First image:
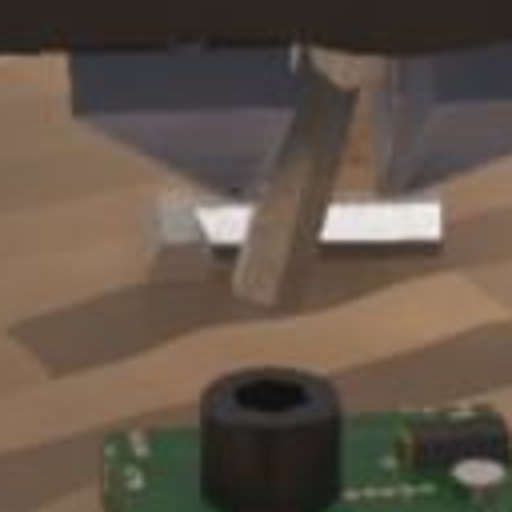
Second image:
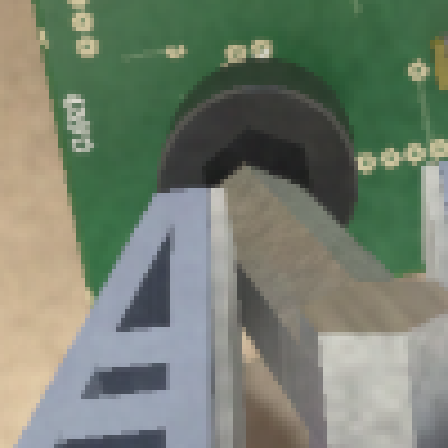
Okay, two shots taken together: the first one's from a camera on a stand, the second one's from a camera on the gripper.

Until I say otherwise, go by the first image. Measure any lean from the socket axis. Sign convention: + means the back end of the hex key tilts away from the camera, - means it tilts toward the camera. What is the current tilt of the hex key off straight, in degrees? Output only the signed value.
+1.9

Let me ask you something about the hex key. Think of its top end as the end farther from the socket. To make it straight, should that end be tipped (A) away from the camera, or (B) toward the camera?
B

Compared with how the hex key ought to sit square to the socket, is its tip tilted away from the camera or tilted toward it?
Toward it

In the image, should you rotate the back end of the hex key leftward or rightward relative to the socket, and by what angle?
Leftward, 13.1°

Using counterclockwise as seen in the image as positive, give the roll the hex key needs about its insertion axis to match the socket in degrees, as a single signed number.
4.8

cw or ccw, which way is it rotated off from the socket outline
cw
